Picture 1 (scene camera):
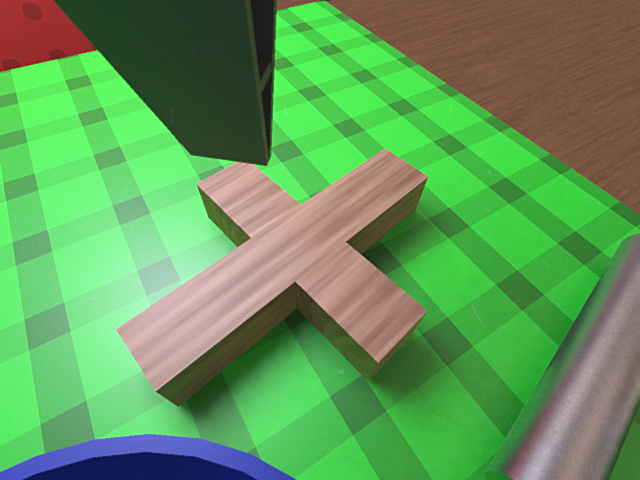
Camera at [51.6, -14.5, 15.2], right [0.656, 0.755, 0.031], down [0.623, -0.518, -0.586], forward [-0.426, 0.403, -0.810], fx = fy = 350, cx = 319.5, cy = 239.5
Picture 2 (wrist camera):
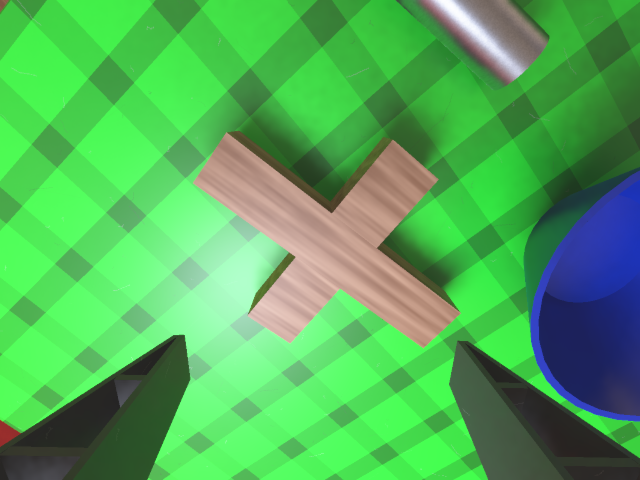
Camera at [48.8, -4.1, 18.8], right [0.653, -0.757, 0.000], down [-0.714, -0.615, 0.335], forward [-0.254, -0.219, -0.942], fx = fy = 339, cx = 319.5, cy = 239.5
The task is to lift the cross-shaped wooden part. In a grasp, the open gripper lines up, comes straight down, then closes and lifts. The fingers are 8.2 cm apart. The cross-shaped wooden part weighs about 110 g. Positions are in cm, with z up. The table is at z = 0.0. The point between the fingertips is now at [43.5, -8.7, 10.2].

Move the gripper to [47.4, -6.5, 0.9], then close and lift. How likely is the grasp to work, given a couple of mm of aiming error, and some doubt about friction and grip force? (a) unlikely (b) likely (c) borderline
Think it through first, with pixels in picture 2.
Open fingertips: [259, 170] and [415, 175]
Their height above the table: 0.9 cm
Way in: a finger hits the cross-shaped wooden part at [245, 158].
Answer: a
